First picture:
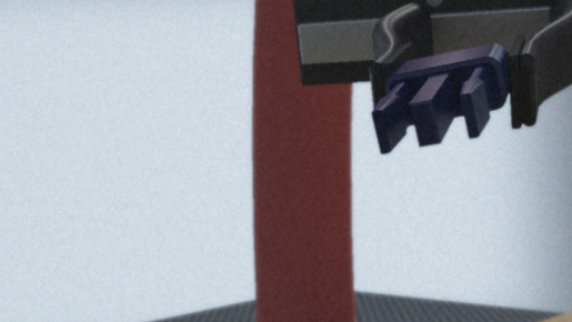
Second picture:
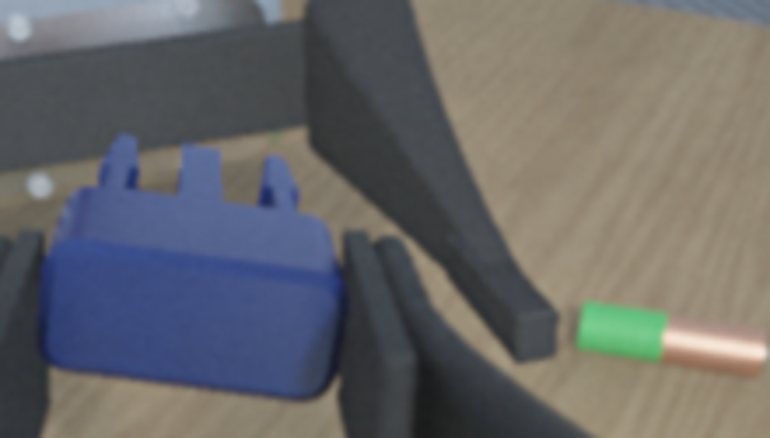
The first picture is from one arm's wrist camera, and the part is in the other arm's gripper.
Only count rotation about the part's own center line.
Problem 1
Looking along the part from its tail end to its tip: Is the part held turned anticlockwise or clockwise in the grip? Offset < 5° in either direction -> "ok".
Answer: Clockwise
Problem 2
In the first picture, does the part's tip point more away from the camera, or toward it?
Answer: Toward
